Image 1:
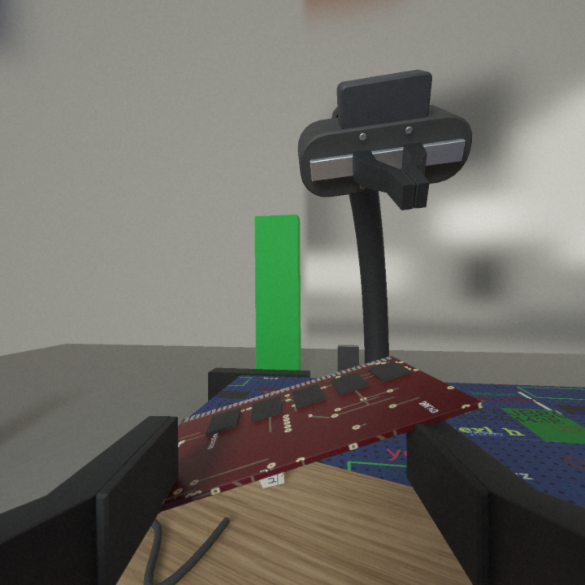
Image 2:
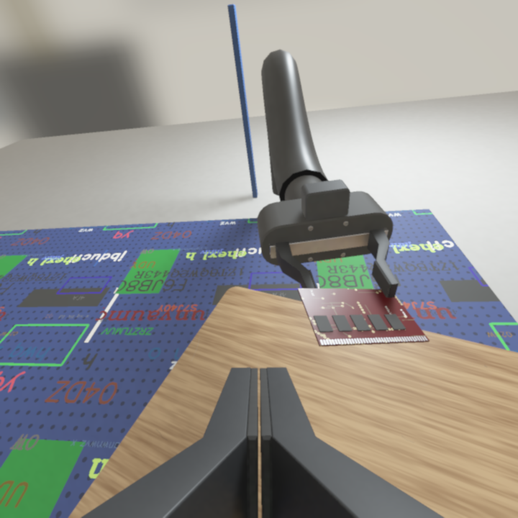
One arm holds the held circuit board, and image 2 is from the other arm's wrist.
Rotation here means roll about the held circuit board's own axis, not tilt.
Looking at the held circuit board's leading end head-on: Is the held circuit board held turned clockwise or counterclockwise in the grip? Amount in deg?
clockwise, 15.1 degrees
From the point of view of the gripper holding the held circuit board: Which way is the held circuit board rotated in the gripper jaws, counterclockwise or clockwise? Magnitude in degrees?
counterclockwise, 15.1 degrees
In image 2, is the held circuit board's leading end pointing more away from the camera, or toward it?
toward
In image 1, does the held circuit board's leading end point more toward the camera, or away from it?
away
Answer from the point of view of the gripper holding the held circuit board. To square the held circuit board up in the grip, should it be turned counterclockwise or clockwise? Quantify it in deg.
clockwise, 15.1 degrees
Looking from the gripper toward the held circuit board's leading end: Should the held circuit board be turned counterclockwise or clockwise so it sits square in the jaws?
clockwise
